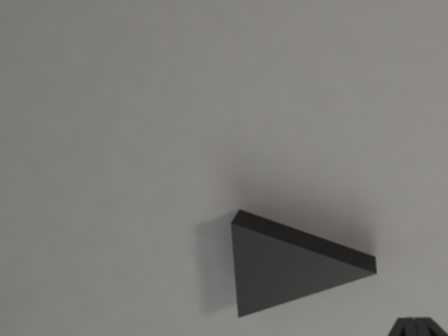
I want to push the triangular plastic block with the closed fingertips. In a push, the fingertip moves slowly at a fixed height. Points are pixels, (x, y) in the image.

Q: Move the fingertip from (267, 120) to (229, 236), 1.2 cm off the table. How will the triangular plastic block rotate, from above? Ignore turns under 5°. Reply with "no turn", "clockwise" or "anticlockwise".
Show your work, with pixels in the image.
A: In the image, it goes mostly down.
The center of mass is at (284, 263). Projected to the push's height, it's at (283, 267).
The push's line passes left of the center of mass.
Pushing down, left of the center of mass, turns it counterclockwise.
Answer: anticlockwise
